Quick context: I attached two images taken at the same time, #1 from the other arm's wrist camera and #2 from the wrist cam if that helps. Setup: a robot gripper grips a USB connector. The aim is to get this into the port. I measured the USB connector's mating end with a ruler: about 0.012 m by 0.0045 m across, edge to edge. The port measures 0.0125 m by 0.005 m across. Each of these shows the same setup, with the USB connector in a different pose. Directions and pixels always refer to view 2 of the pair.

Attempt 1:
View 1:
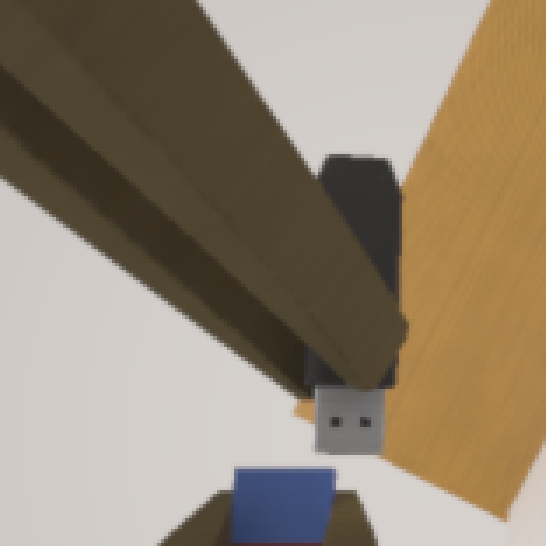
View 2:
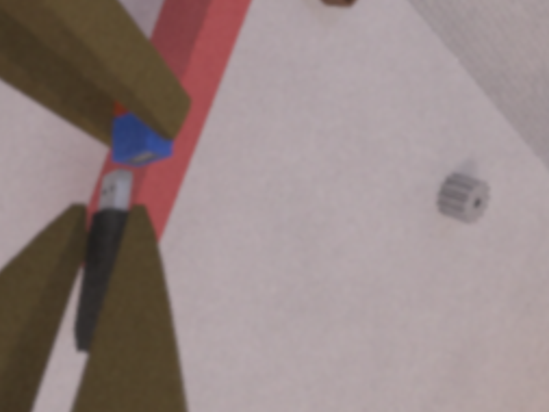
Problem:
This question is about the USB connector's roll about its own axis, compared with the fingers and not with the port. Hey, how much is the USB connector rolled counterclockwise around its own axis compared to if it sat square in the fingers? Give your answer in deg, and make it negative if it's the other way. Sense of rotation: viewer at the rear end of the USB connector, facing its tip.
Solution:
-31.0
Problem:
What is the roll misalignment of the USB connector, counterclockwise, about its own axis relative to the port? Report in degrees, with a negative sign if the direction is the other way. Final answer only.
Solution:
10.1

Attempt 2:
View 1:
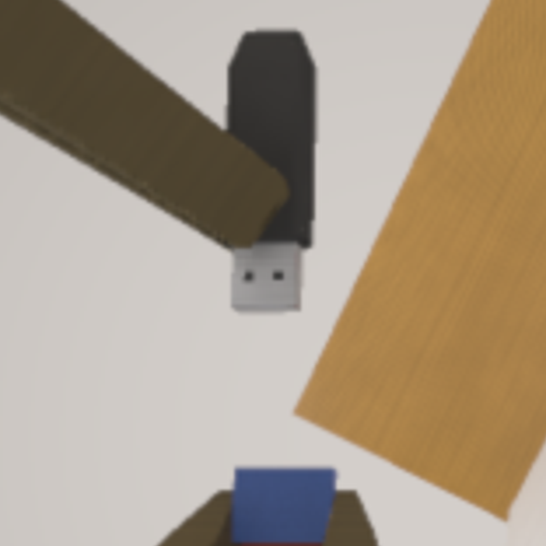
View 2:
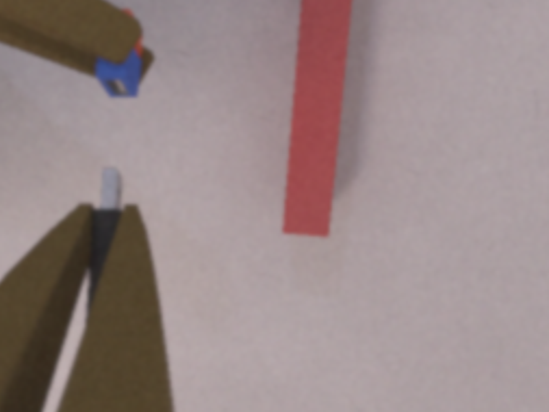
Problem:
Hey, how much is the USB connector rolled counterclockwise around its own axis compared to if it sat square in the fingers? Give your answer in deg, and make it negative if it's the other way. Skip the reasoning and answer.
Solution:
0.0
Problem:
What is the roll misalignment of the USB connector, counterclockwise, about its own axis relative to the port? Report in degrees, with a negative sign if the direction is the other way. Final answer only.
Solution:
-7.0

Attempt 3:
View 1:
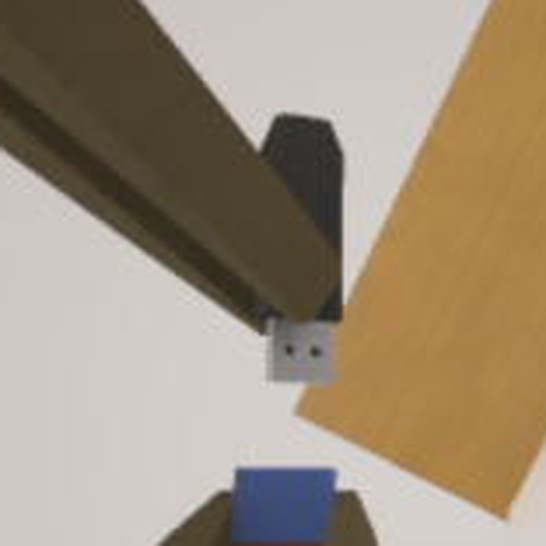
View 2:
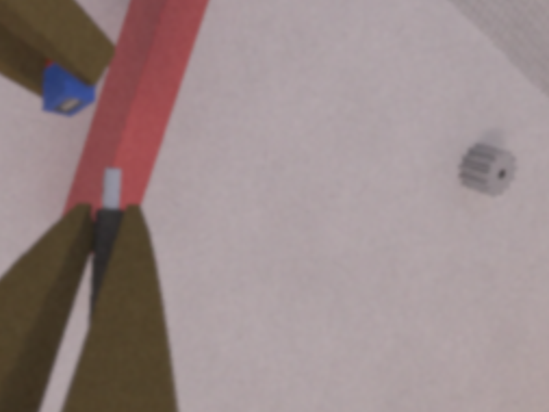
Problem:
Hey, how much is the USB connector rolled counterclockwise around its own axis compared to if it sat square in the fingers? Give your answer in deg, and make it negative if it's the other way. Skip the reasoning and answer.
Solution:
-11.1
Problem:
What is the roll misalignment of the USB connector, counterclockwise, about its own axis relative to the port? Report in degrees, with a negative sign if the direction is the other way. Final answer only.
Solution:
23.8
